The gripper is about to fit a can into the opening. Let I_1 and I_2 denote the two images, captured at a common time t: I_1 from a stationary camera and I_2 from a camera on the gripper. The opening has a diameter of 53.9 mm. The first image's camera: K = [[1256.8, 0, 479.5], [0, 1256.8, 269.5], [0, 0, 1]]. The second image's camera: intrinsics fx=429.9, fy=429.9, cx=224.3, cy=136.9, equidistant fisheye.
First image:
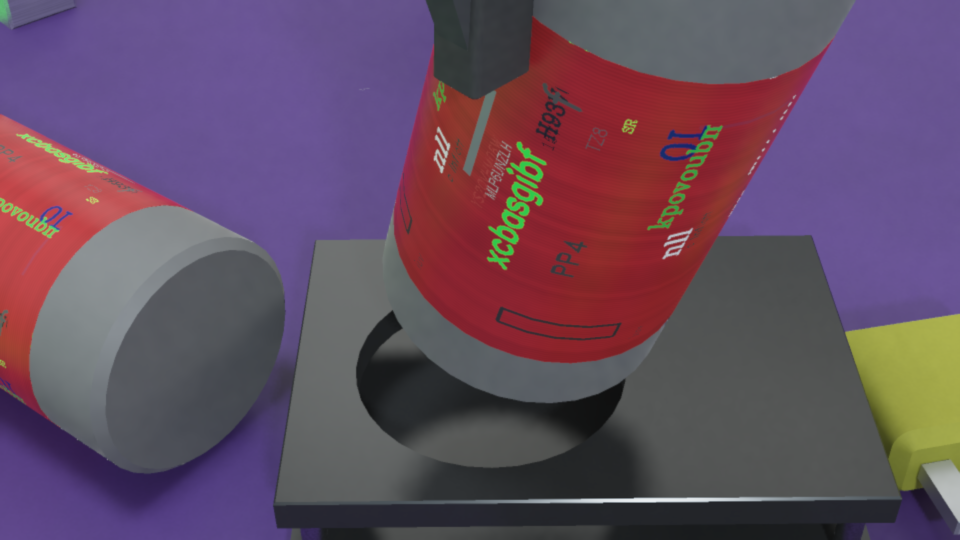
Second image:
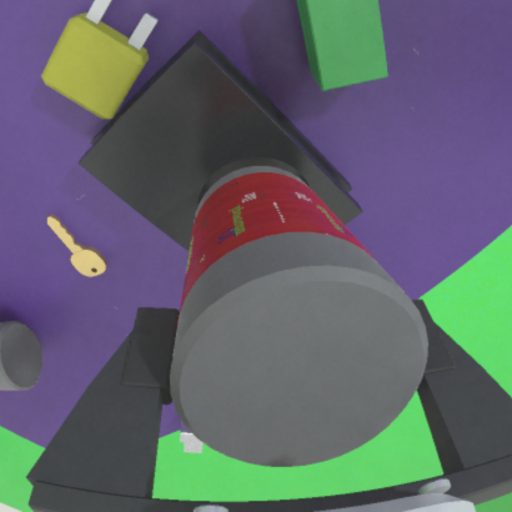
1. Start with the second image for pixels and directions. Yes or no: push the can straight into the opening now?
No. Tilt the can's rear end 4° to the left and 18° further from the camera, pivoting on its leading end. Shift the can 7.7 mm further from the camera. Then slide it straight in.
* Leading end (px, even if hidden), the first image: (522, 284)
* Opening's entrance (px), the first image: (490, 366)
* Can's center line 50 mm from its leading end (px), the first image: (598, 96)
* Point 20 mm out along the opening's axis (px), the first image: (490, 289)
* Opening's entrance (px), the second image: (255, 208)
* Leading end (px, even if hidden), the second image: (258, 228)
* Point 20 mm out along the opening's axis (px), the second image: (258, 234)
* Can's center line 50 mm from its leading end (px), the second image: (274, 281)
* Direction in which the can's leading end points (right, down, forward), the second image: [-0.02, -0.11, 0.99]
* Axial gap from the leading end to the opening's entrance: 25.5 mm
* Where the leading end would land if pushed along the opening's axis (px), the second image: (255, 194)
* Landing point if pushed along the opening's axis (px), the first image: (520, 383)
